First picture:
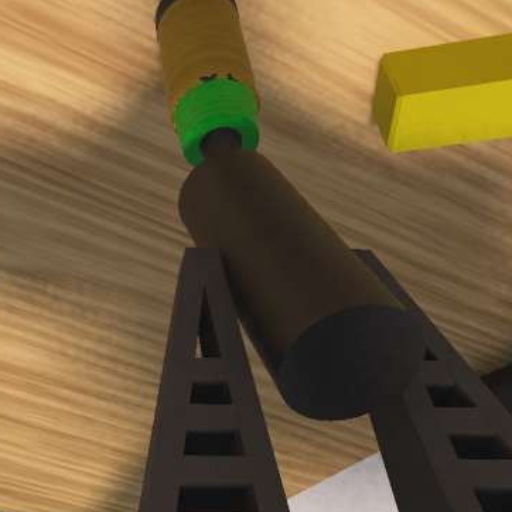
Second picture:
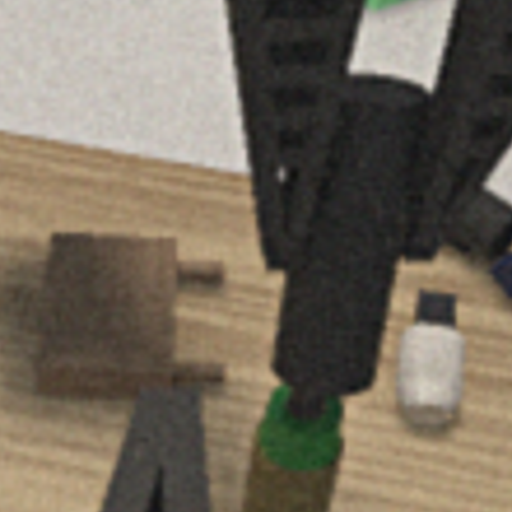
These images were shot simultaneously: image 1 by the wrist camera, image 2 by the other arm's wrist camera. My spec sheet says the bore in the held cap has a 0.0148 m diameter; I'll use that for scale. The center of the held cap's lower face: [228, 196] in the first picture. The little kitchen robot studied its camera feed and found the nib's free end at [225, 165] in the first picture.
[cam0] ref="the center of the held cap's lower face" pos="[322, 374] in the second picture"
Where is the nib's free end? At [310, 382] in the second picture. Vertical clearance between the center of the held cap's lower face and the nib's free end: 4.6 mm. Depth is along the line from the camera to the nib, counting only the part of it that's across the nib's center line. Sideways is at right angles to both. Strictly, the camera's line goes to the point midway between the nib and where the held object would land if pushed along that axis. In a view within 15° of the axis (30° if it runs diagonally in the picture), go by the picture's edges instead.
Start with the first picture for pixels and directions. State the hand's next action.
Swing the held cap's back end 12° to the left and 15° away from the viewer, pivoting on its leading end. Move the held cap 2.7 mm toward the viewer. Then guide it straight on.
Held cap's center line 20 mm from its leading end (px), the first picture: [271, 255]
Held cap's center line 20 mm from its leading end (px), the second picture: [343, 257]
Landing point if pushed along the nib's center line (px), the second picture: [318, 394]
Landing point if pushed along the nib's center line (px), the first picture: [224, 177]

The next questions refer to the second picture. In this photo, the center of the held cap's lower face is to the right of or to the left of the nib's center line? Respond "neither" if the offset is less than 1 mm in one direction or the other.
Right

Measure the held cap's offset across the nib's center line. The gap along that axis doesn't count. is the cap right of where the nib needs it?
yes

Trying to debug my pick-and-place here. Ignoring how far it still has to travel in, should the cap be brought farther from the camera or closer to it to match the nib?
Farther

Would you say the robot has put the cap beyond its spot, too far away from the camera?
No
